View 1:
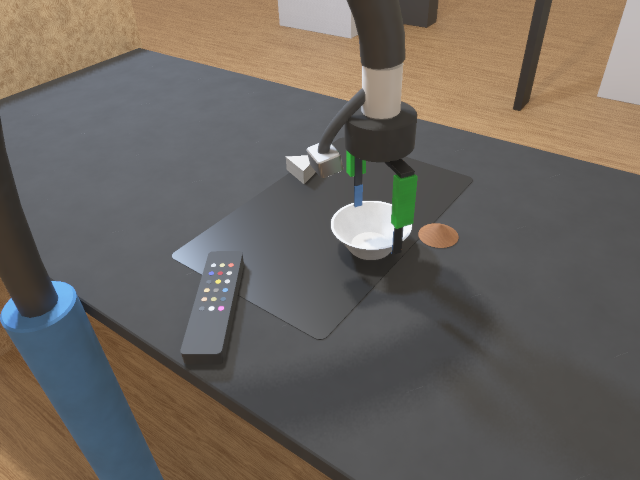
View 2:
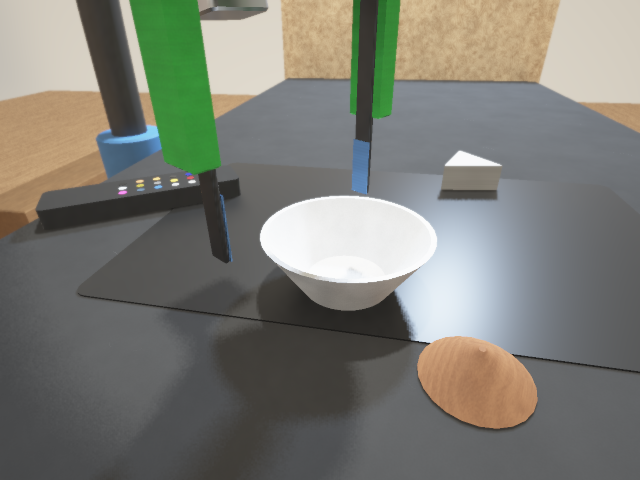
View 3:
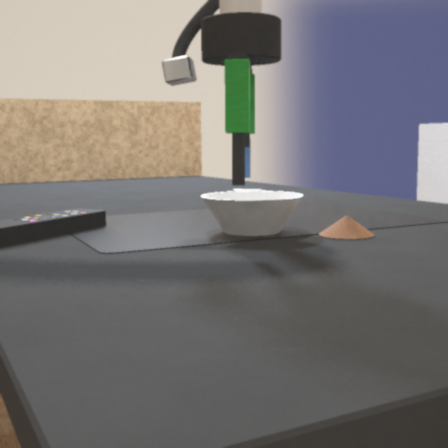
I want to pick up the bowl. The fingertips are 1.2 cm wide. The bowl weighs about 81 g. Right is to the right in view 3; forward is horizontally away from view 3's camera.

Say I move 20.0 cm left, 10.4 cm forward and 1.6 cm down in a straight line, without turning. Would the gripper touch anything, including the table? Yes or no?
No
